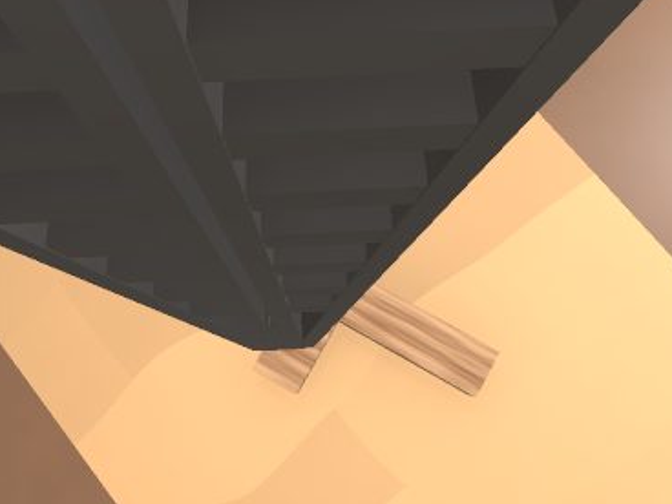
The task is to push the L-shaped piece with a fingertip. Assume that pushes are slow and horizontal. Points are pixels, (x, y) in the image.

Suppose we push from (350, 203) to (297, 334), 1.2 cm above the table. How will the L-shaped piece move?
It slides, and turns counterclockwise by about 40° (seen from above).

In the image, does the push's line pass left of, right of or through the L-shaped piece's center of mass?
Left of it

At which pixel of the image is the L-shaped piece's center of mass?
(366, 330)

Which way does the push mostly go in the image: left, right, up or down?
down
